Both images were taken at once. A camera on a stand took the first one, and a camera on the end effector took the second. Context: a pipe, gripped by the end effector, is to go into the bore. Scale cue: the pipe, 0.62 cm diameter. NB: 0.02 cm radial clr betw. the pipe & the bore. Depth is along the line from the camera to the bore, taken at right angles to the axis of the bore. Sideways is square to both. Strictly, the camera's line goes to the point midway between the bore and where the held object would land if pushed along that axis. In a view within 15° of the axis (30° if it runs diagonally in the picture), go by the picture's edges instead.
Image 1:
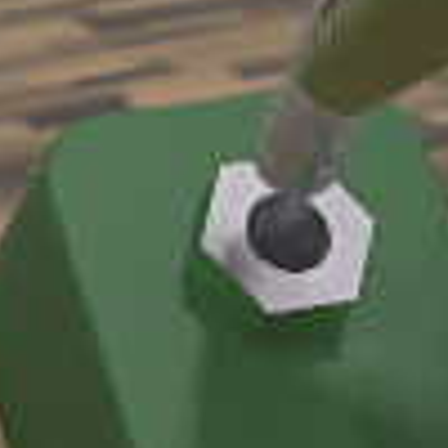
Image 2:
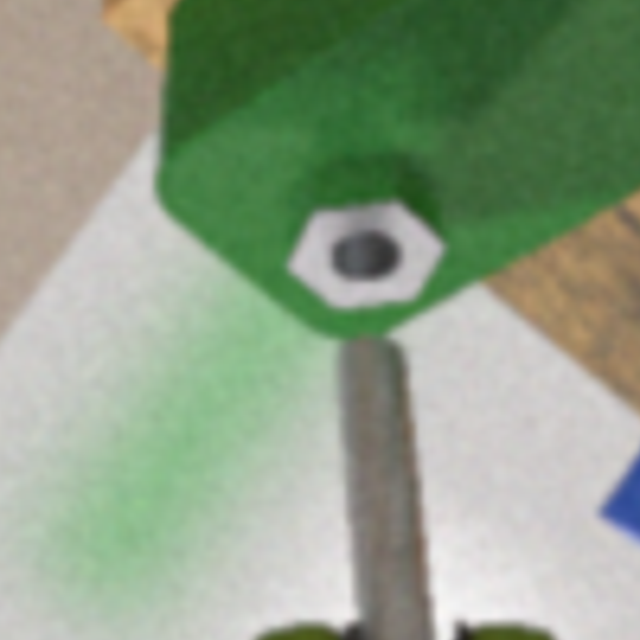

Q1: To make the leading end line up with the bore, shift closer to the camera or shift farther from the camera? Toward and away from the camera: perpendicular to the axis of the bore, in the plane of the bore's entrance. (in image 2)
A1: closer

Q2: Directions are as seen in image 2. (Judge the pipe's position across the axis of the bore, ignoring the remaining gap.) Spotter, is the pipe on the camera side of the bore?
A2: No

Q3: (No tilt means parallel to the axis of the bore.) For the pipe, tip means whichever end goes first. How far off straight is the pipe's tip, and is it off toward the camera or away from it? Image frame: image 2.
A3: 5.4°, toward the camera

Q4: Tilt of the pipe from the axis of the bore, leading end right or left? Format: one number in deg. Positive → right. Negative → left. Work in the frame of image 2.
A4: -1.7

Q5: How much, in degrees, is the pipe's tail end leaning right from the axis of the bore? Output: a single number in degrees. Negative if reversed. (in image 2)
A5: 1.7
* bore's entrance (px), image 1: (288, 232)
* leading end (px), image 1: (295, 160)
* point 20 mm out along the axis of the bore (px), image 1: (372, 110)
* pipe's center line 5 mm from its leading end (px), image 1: (309, 128)
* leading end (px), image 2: (370, 357)
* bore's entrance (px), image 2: (366, 257)
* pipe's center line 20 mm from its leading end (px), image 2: (390, 563)
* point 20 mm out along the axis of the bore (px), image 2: (376, 435)
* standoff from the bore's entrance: 9.5 mm
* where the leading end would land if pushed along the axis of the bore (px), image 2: (366, 277)
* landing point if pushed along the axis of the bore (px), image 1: (257, 217)
